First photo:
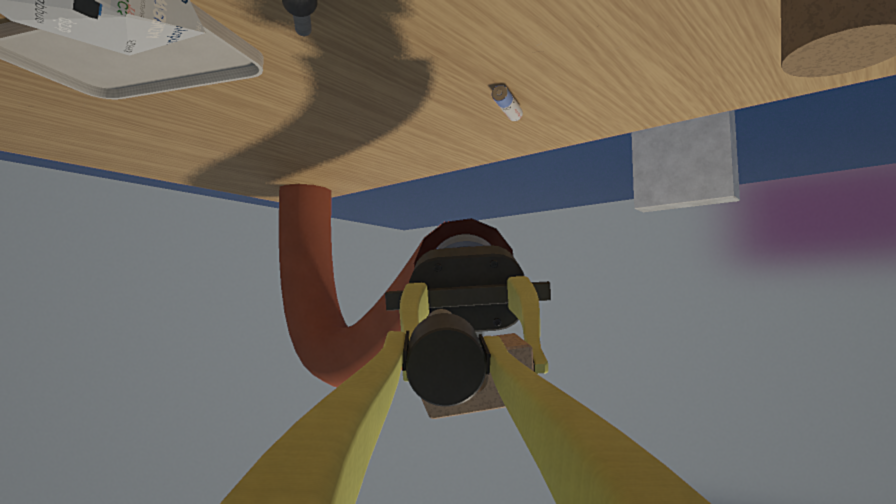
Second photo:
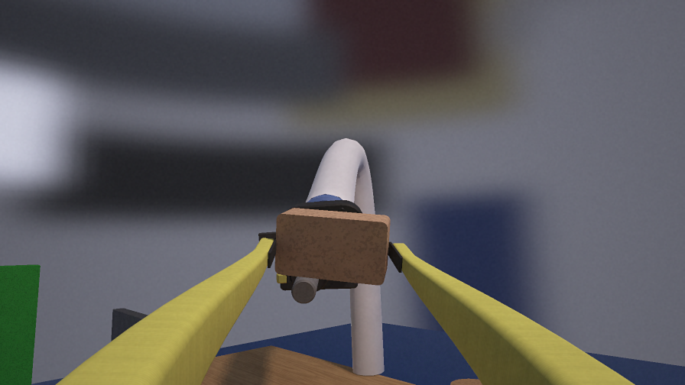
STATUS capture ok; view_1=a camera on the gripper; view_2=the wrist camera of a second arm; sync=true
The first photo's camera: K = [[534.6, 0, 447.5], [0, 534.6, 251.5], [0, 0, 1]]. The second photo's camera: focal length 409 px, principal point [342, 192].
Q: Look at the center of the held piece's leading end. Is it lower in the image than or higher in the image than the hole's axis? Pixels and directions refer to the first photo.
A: Higher
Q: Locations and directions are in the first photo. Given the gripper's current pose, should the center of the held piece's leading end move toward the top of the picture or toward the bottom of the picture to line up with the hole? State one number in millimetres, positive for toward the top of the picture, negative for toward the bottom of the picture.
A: -22.0
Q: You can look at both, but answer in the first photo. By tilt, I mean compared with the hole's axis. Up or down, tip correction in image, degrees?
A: Up 3°
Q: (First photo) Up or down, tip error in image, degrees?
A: Down 3°
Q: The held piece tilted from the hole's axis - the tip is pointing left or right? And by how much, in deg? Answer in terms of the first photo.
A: Right, 10°
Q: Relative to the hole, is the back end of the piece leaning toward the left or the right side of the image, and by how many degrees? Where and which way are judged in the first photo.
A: Toward the left side, 10 degrees
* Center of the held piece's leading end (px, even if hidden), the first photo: [440, 323]
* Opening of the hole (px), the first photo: [473, 379]
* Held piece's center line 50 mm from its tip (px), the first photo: [446, 366]
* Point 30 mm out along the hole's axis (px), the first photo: [499, 414]
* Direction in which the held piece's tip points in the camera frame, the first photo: [-0.04, -0.08, 1.00]
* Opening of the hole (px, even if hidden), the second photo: [330, 242]
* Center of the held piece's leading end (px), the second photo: [303, 292]
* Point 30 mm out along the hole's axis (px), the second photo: [343, 228]
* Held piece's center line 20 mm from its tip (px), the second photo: [307, 279]
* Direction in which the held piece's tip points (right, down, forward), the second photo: [0.00, 0.05, -1.00]
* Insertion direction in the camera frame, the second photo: [-0.18, 0.10, -0.98]
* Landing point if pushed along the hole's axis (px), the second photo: [301, 294]
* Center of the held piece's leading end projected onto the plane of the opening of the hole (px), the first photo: [439, 321]
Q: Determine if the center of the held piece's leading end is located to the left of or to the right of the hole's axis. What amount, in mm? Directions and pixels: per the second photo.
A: Left, 12.3 mm
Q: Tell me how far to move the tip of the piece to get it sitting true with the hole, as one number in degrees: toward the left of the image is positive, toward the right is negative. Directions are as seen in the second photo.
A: 10°
